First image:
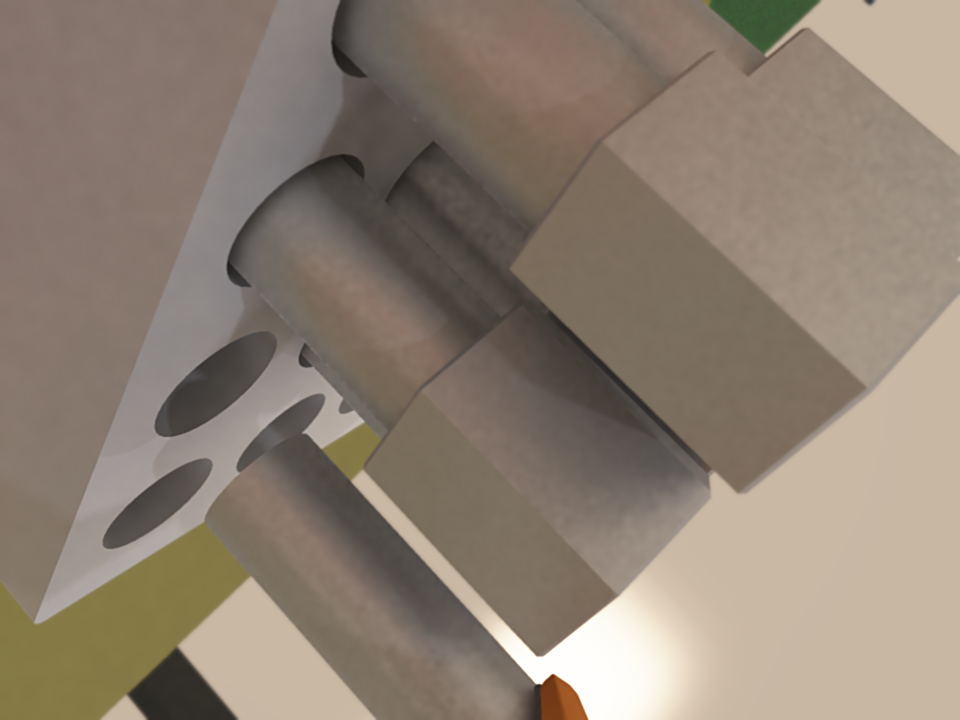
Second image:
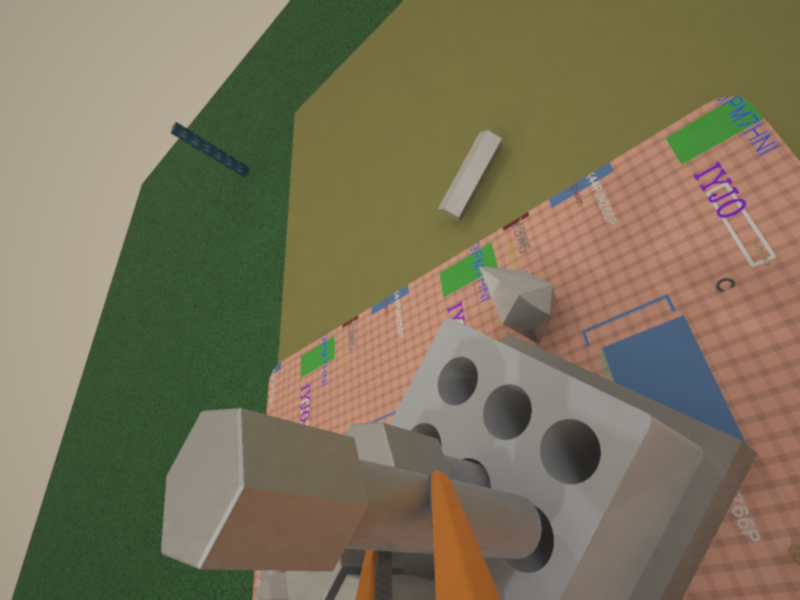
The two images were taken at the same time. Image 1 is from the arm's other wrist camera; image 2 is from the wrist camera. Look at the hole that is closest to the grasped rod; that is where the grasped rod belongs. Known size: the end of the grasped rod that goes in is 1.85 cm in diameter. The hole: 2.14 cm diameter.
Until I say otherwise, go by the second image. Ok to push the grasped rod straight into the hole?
No. Move the grasped rod 2.9 mm down in the image and 4.3 mm farther from the camera. Then slide it straight in.
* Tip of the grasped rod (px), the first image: [258, 479]
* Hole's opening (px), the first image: [218, 384]
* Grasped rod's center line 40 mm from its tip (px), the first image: [452, 695]
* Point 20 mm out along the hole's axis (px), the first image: [310, 486]
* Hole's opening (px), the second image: [524, 536]
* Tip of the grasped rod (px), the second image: [514, 525]
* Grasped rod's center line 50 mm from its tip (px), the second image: [407, 510]
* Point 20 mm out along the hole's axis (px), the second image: [490, 532]
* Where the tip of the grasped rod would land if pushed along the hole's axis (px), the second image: [536, 528]
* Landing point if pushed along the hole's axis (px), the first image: [196, 410]
